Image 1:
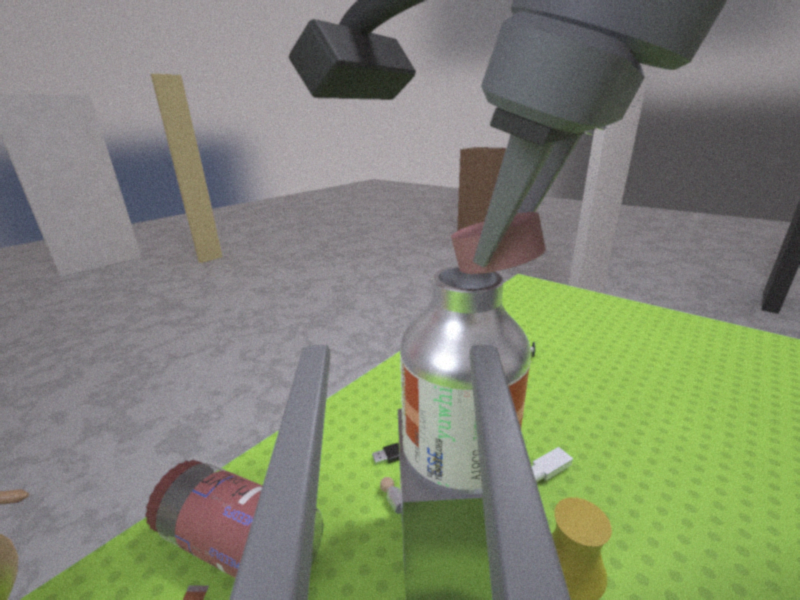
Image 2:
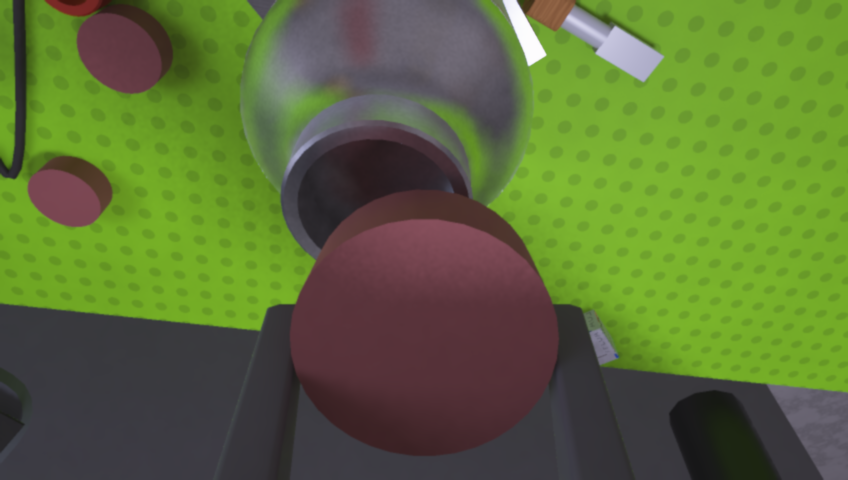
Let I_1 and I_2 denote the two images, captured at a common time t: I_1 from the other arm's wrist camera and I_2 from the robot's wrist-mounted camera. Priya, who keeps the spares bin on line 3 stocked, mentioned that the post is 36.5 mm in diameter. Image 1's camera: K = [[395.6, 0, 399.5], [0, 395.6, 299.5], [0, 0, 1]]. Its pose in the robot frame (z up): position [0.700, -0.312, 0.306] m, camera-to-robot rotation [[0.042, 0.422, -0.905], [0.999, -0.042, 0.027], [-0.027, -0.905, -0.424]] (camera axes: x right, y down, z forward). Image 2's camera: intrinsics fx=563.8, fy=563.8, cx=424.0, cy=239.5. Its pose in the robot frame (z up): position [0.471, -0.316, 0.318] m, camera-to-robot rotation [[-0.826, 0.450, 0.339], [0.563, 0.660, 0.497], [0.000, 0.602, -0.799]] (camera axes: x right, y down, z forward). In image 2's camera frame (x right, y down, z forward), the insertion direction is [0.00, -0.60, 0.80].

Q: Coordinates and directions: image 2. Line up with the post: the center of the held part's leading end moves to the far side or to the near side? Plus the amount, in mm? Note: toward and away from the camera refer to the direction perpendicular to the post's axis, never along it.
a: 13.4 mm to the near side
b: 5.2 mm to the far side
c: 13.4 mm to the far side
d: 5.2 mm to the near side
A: a

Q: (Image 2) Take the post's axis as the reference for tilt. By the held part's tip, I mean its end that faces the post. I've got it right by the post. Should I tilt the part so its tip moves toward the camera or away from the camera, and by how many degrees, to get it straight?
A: Tip toward the camera, 17°

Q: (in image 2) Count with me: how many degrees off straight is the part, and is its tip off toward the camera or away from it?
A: 17 degrees, away from the camera.

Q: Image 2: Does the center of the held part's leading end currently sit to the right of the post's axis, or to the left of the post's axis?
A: right

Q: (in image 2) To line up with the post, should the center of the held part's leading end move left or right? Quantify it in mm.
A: left, 9.9 mm

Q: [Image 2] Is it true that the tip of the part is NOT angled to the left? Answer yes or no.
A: yes

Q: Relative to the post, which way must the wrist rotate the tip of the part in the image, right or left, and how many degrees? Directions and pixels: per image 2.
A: Left, 2 degrees

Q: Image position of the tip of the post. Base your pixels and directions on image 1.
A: (467, 277)

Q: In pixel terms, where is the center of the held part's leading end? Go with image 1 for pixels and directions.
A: (501, 259)

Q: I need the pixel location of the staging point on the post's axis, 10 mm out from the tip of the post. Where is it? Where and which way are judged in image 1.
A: (468, 258)

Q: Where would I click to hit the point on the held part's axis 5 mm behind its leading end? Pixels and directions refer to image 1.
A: (499, 249)

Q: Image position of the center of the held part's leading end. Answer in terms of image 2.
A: (424, 299)

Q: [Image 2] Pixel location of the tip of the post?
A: (377, 210)

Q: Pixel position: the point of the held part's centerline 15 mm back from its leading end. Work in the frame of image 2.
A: (424, 338)

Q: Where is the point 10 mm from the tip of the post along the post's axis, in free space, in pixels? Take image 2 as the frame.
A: (373, 242)

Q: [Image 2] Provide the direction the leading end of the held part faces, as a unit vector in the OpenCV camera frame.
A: [0.01, -0.33, 0.94]

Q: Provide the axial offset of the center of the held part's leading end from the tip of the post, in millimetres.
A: 9.3 mm

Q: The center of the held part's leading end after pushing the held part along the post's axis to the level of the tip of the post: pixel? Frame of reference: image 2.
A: (424, 267)

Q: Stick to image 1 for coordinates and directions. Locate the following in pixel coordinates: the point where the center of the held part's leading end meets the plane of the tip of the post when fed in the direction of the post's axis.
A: (499, 276)

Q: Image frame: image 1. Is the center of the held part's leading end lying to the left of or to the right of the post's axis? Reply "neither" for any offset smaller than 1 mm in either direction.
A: right

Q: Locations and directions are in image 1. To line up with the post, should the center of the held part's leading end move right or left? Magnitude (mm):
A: left, 16.3 mm
